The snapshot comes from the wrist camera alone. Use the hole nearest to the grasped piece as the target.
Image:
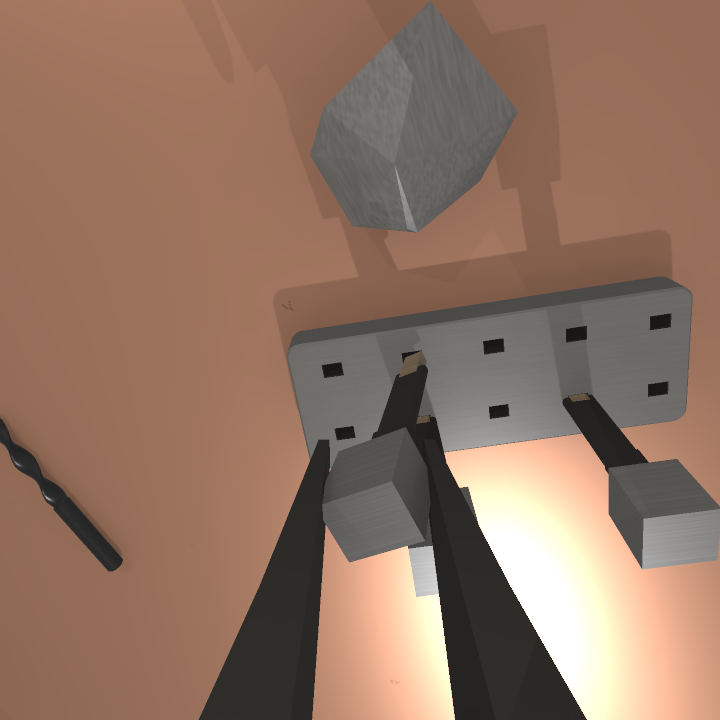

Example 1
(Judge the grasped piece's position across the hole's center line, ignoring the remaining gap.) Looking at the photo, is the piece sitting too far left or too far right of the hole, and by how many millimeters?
Too far right, 1.0 mm
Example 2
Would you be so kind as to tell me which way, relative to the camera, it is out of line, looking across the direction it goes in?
Toward the camera
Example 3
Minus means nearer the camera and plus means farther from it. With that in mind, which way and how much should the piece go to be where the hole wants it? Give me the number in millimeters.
+1.1 mm
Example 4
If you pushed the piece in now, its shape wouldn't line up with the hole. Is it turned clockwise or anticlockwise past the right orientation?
It's turned anticlockwise past it.
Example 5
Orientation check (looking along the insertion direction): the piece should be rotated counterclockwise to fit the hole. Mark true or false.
False
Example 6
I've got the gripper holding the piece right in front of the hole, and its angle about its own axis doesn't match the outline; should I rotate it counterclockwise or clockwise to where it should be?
Rotate it 19° clockwise.
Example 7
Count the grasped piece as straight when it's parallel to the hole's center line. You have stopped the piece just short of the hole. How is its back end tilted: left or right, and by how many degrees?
Left, 11°
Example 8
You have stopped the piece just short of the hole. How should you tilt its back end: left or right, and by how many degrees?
Right, 11°
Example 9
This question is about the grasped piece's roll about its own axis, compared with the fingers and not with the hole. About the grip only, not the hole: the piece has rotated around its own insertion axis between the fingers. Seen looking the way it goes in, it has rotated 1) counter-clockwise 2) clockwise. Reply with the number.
1
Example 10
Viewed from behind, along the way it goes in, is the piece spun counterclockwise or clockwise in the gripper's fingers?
counterclockwise
